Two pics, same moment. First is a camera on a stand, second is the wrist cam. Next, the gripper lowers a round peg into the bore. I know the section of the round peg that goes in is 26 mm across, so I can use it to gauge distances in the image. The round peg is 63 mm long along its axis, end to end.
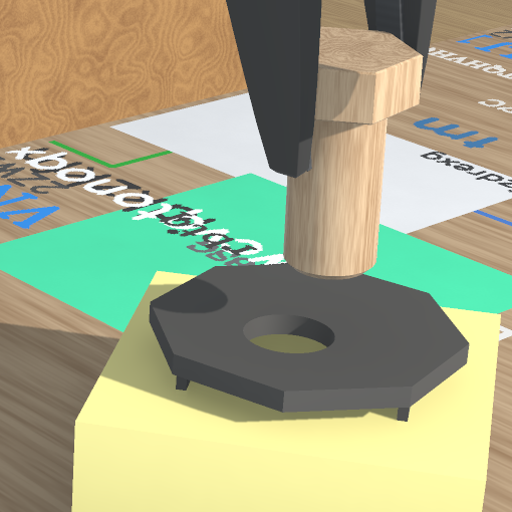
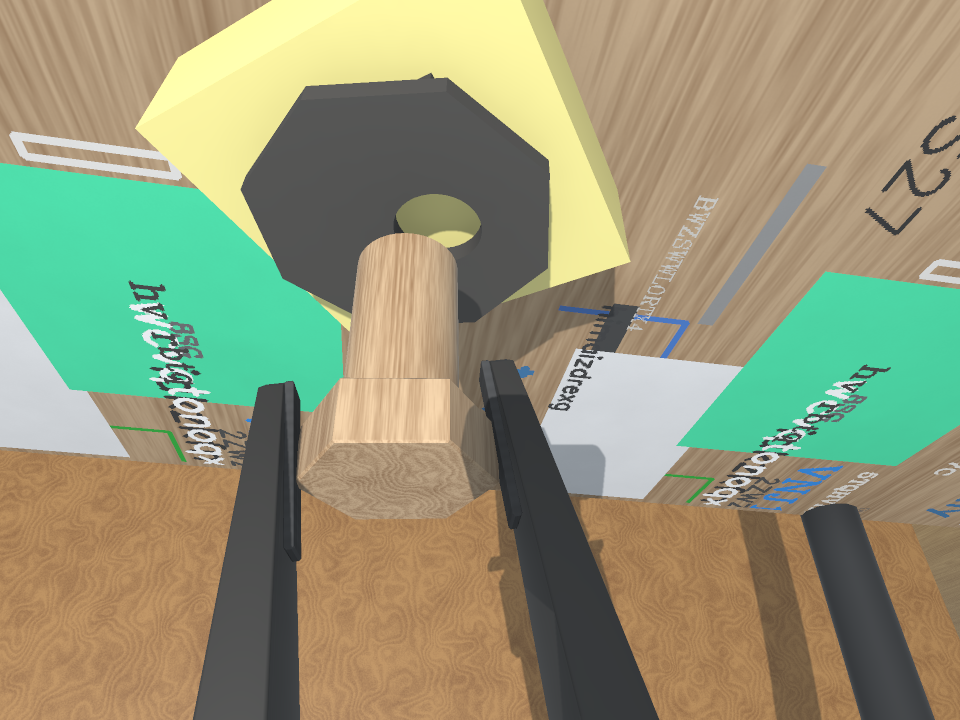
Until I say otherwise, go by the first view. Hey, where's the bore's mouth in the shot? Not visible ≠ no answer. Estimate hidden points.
[289, 333]
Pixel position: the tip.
[329, 263]
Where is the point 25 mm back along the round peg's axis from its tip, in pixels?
[334, 180]
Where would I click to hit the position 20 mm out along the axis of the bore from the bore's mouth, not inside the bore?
[294, 269]
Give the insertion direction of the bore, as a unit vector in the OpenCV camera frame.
[-0.03, 0.92, 0.39]
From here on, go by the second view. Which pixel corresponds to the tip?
[408, 265]
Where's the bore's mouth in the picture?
[437, 230]
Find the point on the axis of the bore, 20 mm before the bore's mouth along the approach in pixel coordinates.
[433, 278]
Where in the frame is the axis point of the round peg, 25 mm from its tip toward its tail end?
[404, 339]
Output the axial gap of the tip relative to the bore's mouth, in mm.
22.3
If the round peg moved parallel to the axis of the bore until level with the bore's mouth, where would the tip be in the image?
[415, 209]
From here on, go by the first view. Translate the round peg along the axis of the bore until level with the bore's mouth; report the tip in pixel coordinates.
[322, 334]
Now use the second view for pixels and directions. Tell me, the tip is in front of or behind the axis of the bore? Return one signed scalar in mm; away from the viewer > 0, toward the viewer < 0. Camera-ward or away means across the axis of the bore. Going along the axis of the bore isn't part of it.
-6.4
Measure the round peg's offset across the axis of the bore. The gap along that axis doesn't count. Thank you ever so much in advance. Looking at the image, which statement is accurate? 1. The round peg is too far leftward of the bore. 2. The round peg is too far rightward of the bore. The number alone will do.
1
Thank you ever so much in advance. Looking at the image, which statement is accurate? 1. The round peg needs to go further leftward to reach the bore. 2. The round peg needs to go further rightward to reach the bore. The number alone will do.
2
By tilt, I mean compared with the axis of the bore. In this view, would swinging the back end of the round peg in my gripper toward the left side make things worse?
No
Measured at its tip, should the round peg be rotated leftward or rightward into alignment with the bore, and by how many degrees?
Rightward, 3°
